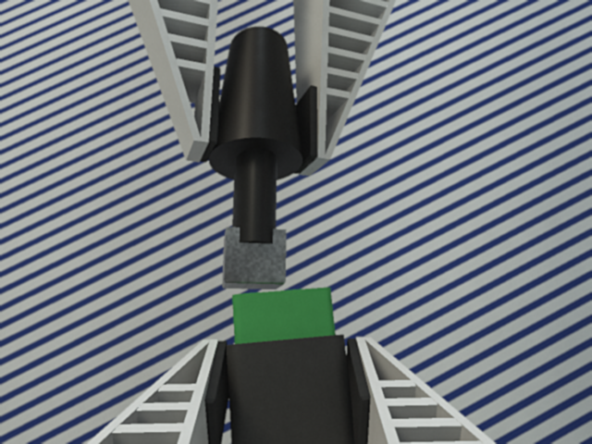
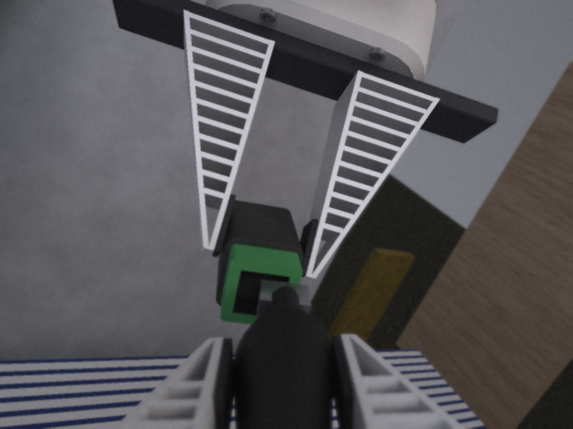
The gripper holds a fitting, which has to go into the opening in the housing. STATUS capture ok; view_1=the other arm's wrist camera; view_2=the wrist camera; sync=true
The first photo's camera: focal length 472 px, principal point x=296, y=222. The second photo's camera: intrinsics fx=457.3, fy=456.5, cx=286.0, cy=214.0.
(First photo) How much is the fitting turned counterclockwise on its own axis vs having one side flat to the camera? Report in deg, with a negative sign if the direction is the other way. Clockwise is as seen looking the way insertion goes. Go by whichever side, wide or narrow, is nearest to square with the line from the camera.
5
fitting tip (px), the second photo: x=281, y=301
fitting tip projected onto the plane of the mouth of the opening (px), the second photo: x=280, y=296
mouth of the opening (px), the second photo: x=261, y=295
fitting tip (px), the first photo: x=252, y=286
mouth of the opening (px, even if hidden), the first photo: x=278, y=296
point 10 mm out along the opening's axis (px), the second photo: x=263, y=317
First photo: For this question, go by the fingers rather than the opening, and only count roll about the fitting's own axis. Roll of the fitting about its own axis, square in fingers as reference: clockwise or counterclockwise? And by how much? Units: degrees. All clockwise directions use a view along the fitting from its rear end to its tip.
clockwise, 10 deg
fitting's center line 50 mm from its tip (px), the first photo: x=258, y=64
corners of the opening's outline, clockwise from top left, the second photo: x=241, y=271, x=289, y=277, x=279, y=317, x=233, y=312
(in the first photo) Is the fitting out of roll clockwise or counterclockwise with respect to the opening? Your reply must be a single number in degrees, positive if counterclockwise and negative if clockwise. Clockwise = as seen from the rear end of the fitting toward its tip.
3
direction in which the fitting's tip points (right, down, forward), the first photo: [-0.01, 0.97, -0.23]
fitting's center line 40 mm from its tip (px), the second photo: x=284, y=418
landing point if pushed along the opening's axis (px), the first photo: x=253, y=298
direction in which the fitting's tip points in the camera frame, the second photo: [-0.02, -0.32, 0.95]
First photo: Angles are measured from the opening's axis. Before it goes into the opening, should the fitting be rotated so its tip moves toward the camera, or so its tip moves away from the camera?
It should be rotated so its tip moves toward the camera.
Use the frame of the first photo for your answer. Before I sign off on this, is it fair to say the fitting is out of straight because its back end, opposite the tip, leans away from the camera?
No
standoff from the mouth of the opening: 2 mm
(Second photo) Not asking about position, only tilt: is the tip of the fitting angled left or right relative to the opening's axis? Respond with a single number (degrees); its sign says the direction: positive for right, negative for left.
4
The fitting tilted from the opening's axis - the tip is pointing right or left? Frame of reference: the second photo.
right
